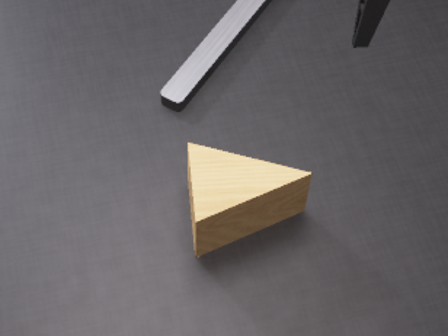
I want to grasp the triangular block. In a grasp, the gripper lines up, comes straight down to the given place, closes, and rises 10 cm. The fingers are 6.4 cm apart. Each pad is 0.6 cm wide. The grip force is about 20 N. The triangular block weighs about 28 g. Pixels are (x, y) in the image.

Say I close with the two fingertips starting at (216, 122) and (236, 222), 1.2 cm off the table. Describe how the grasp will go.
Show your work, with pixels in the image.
Way in: a finger hits the triangular block at (233, 204).
Answer: A finger hits the triangular block on the way in.
